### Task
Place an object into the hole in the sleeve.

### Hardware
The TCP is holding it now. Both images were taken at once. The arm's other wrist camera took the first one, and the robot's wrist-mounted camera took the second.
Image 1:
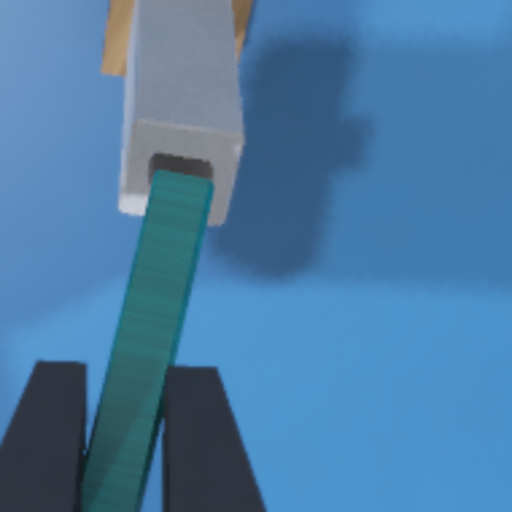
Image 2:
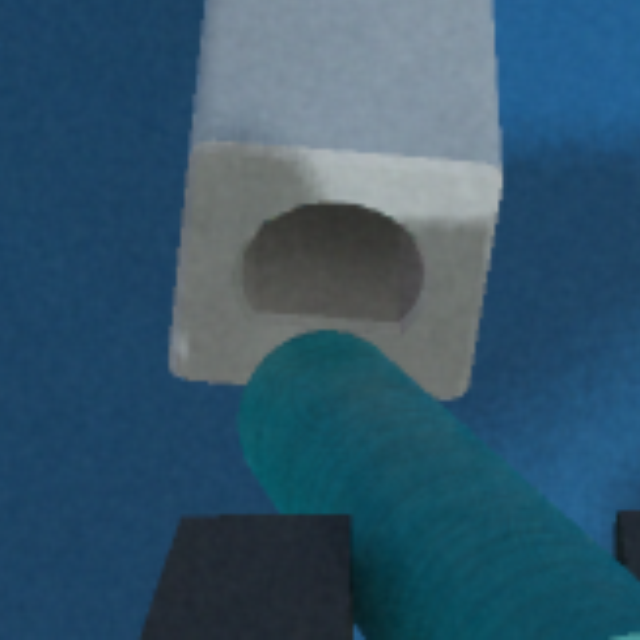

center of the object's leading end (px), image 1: [184, 182]
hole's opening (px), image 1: [180, 175]
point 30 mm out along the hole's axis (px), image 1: [182, 331]
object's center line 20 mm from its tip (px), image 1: [147, 339]
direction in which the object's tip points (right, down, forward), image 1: [0.22, -0.94, 0.25]
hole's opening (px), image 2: [332, 279]
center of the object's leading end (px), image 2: [323, 418]
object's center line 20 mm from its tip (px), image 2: [415, 522]
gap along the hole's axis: 5.7 mm
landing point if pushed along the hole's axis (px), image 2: [326, 327]
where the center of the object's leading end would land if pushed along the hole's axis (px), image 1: [183, 156]
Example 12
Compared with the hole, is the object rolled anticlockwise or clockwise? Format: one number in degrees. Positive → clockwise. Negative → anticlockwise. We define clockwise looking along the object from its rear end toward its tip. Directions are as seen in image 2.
-7
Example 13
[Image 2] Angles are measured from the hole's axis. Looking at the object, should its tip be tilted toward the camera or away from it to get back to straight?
toward
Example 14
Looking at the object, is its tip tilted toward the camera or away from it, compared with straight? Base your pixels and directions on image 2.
away
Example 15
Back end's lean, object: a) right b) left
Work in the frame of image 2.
a
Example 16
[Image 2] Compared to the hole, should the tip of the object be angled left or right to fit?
Right.
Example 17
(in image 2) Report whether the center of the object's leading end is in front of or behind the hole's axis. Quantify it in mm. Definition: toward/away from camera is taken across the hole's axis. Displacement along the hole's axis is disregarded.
2.7 mm behind
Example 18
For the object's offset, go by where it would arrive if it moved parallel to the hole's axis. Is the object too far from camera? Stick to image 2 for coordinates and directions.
Yes
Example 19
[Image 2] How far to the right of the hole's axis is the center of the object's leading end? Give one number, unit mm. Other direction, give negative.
-0.2
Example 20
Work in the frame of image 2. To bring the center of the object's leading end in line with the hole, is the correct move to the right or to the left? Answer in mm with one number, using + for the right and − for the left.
0.2
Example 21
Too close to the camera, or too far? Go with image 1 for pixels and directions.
Too close.
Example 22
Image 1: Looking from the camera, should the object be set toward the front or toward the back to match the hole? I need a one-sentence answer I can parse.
It should be set toward the back.
